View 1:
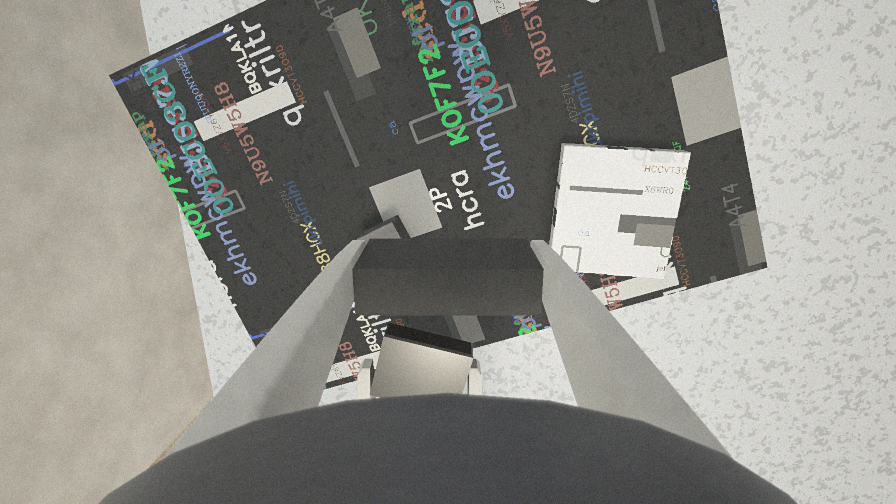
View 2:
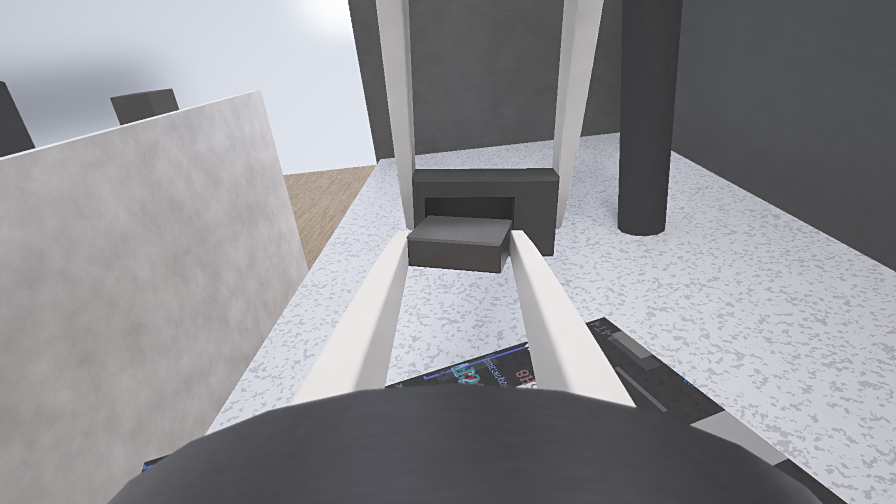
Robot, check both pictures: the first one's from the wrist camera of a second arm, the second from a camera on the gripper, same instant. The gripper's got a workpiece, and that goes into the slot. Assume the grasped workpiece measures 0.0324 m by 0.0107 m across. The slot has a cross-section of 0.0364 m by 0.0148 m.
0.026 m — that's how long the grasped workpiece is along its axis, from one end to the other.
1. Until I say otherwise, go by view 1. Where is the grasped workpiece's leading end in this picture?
(430, 338)

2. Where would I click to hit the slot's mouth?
(429, 298)

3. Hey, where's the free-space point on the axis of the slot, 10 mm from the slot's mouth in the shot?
(430, 325)

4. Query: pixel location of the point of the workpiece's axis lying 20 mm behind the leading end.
(417, 385)

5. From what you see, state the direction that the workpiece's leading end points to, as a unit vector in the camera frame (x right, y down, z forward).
[0.25, -0.93, -0.28]

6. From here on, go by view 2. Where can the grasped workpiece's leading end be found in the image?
(470, 230)

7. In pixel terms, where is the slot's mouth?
(469, 214)

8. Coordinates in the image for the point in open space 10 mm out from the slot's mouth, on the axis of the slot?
(470, 222)

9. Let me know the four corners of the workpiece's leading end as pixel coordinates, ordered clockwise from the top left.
(430, 216), (510, 221), (510, 244), (431, 239)

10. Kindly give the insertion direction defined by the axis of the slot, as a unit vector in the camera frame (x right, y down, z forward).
[0.02, -0.39, 0.92]

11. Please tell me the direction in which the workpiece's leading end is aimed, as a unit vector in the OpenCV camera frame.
[0.27, -0.37, 0.89]

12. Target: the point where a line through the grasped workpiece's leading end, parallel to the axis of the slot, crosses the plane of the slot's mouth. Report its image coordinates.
(469, 217)

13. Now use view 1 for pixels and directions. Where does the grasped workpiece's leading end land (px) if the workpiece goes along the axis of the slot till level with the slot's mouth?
(429, 297)

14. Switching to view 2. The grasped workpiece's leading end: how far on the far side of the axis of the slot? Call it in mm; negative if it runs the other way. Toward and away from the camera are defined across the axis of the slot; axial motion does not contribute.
1

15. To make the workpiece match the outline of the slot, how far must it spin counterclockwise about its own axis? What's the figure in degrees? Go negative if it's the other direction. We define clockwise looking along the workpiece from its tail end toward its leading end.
-1

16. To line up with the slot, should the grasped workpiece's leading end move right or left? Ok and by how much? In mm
0 mm

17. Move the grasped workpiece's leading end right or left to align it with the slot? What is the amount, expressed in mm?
0 mm
